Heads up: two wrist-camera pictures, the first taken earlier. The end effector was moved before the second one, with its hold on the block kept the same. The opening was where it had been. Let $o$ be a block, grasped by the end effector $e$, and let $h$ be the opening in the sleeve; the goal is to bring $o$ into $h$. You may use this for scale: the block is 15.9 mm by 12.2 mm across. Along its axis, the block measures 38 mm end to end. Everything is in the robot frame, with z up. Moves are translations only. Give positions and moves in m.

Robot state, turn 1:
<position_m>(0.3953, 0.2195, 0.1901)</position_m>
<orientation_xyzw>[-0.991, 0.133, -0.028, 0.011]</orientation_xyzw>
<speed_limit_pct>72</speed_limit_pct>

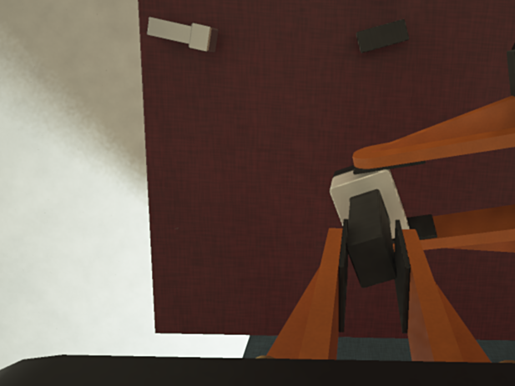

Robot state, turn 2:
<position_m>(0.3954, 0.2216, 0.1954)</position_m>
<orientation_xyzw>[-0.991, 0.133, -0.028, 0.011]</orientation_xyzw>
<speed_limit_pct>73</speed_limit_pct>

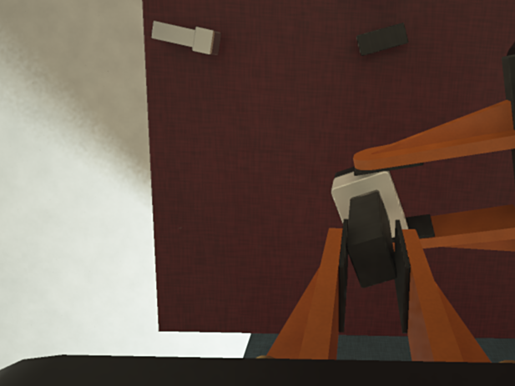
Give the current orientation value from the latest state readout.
[-0.991, 0.133, -0.028, 0.011]

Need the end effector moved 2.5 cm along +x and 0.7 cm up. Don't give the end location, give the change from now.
(0.0250, 0.0000, 0.0070)
